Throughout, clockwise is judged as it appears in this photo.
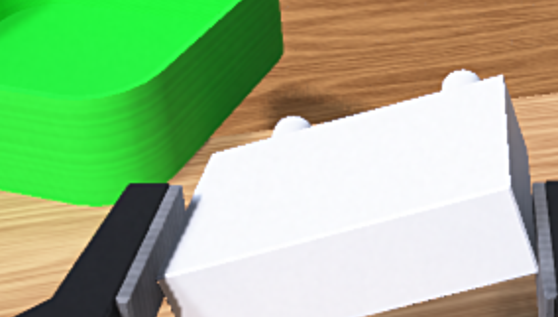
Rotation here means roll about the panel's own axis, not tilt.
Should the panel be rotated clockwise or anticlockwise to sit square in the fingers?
clockwise

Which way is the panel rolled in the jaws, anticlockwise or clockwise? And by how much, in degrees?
17° anticlockwise
